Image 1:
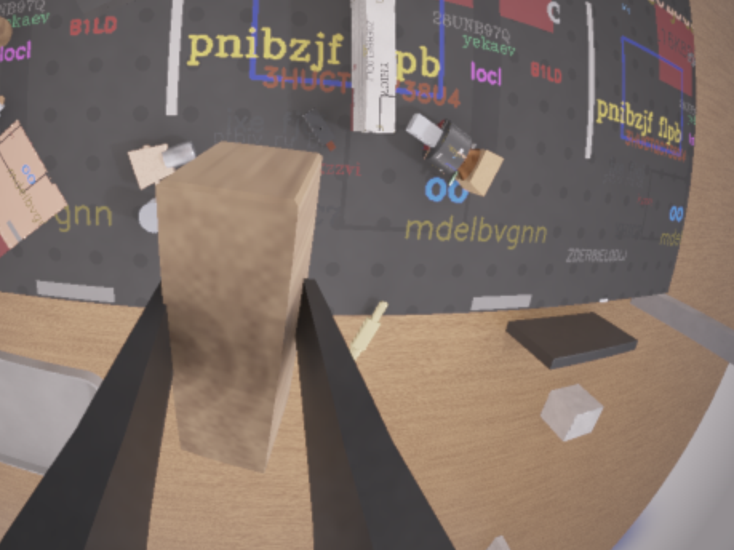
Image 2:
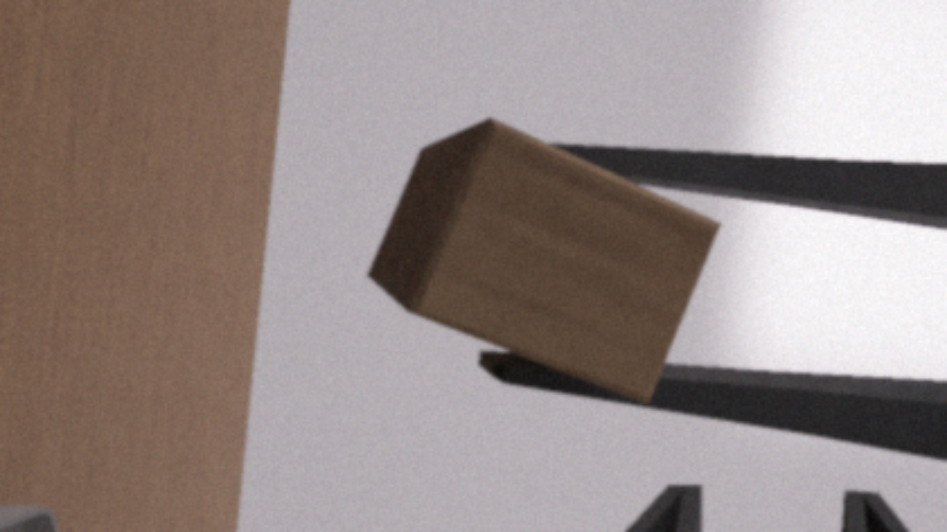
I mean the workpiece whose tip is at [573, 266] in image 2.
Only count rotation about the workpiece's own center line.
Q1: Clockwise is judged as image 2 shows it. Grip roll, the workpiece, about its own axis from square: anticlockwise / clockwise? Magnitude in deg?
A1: clockwise, 16°
